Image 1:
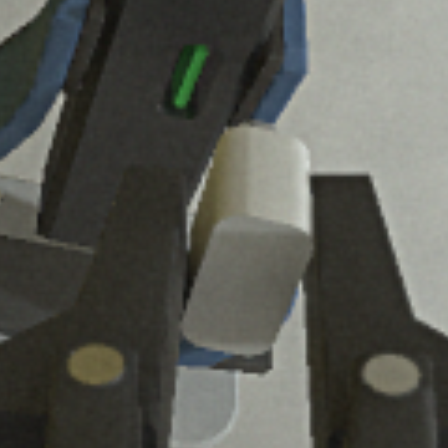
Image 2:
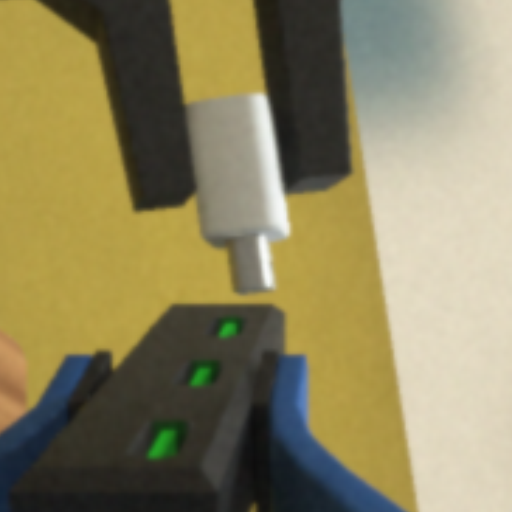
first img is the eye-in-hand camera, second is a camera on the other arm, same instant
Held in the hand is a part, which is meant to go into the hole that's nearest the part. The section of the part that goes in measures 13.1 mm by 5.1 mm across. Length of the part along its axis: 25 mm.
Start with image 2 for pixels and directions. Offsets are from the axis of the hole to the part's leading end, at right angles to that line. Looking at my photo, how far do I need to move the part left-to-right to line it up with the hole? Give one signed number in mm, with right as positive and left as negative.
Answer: -7.6 mm
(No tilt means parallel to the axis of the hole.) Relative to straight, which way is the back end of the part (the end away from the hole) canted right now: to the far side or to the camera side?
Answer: Far side
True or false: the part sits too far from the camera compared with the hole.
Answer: False
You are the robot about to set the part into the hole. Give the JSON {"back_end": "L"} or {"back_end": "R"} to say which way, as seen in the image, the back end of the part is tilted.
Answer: {"back_end": "L"}
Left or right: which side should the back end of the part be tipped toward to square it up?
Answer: Right
